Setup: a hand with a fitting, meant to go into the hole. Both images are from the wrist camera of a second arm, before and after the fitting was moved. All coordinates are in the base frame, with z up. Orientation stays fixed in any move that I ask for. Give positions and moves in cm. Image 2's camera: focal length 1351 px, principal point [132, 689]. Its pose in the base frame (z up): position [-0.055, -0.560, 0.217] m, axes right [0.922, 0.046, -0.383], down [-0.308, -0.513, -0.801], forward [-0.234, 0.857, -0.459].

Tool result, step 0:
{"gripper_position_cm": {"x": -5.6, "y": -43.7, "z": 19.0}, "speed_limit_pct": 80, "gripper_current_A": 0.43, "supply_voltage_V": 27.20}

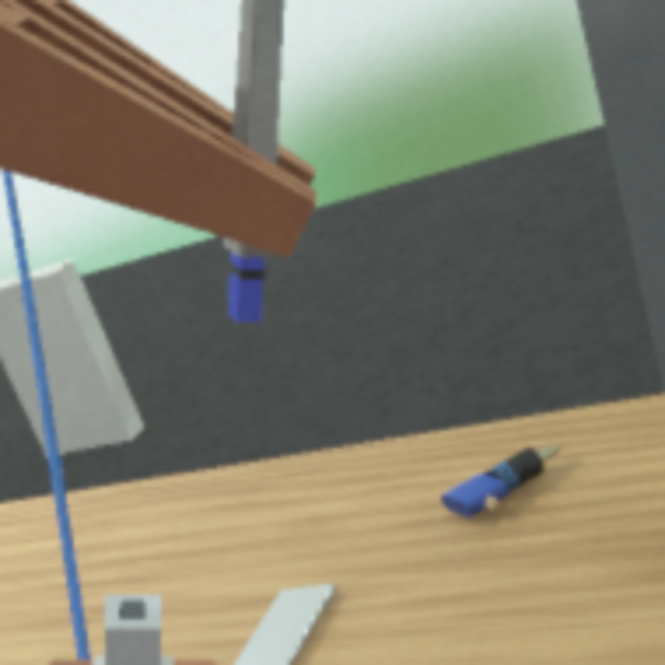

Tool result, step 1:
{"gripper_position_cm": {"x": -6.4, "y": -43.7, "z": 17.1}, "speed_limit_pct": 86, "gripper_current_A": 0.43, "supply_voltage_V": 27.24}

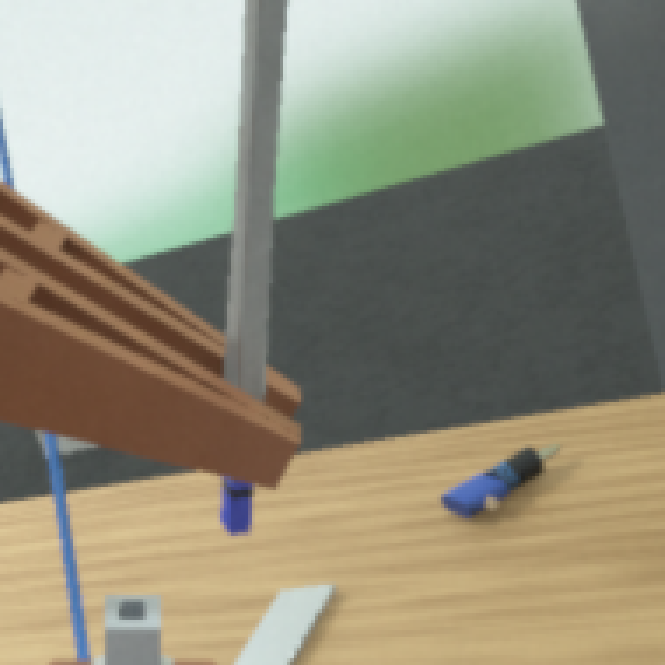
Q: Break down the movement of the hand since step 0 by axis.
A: {"x": -0.8, "y": 0.0, "z": -1.9}

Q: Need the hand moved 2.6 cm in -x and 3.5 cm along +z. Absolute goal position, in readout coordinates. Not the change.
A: {"x": -9.0, "y": -43.7, "z": 20.6}
